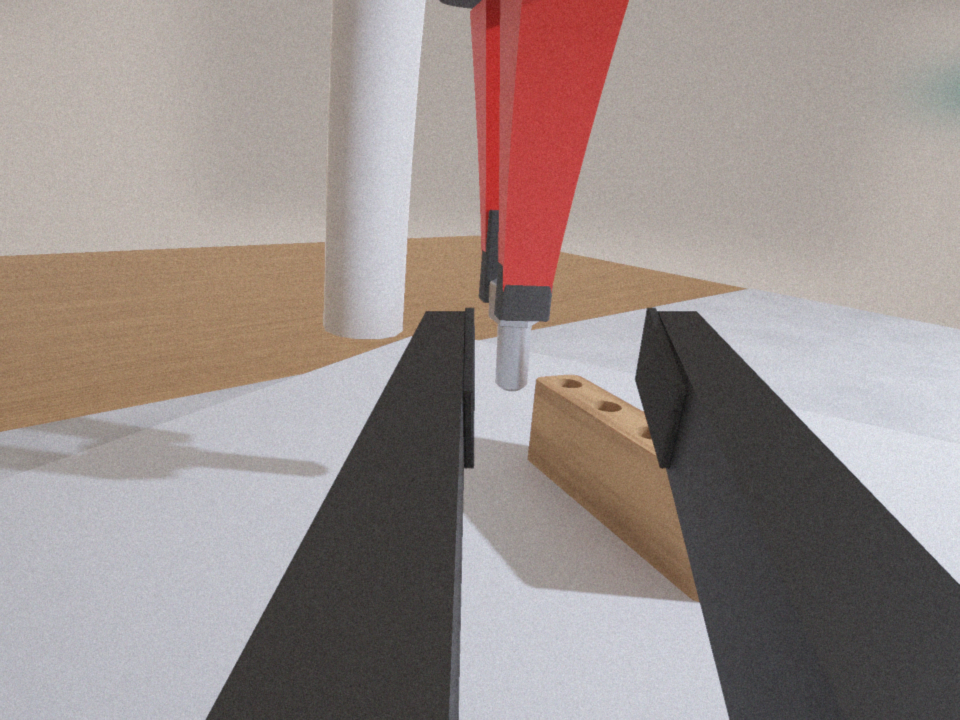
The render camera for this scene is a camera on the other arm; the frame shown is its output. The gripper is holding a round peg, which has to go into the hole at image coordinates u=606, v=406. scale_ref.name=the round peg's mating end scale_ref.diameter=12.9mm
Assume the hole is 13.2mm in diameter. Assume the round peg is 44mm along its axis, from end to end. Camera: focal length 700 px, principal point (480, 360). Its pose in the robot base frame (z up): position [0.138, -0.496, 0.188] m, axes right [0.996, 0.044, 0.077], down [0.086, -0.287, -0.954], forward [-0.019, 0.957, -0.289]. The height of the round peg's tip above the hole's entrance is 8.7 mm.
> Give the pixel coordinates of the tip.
(511, 386)
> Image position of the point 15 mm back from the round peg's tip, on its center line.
(513, 352)
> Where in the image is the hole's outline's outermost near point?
(606, 411)
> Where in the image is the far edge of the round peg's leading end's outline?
(512, 381)
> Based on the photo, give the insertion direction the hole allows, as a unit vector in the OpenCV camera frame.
[-0.08, 0.95, 0.29]
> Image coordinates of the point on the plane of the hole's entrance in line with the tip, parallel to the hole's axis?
(509, 406)
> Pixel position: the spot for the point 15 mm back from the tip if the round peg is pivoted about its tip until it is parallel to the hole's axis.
(514, 350)
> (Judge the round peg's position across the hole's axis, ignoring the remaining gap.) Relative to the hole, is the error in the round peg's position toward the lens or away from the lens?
Toward the lens
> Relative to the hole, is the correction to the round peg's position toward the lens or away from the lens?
Away from the lens
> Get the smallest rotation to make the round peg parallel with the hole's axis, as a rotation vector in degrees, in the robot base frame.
[-9, 2, 0]
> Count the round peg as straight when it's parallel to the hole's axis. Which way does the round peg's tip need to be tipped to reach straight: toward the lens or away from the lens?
Toward the lens, by 9°.
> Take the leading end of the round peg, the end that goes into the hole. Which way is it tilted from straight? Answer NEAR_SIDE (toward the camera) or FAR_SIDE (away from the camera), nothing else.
FAR_SIDE
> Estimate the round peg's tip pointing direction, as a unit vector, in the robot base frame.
[0.04, 0.15, -0.99]
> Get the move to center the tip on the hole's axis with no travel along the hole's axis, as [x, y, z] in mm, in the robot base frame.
[40.6, 10.5, 0.0]
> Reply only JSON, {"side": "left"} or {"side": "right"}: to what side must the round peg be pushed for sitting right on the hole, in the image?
{"side": "right"}
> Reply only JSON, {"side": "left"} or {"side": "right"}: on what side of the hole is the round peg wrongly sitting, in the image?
{"side": "left"}
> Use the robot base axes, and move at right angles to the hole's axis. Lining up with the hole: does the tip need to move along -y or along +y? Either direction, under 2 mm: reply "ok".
+y
